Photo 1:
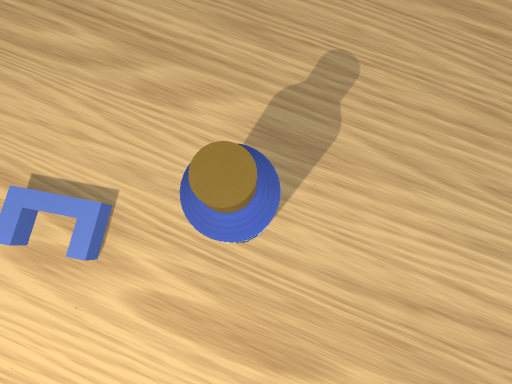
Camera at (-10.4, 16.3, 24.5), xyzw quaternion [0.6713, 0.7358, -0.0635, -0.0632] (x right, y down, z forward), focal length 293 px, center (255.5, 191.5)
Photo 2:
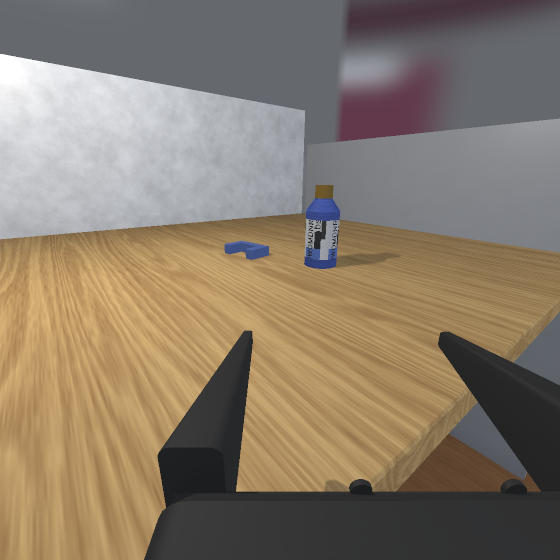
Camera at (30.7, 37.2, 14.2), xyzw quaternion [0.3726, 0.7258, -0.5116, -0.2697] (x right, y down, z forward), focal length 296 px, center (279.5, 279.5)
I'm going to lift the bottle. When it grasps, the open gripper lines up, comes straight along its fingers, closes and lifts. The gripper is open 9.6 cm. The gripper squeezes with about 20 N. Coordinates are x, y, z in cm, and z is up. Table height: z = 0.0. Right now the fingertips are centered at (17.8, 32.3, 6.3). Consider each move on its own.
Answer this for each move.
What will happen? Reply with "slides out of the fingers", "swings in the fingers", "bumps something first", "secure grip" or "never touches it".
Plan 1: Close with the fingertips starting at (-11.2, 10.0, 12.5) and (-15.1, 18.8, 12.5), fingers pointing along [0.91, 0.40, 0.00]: secure grip
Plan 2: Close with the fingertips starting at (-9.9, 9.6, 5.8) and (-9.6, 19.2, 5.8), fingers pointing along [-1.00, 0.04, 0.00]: never touches it
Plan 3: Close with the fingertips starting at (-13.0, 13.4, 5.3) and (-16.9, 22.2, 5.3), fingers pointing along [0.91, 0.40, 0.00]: bumps something first
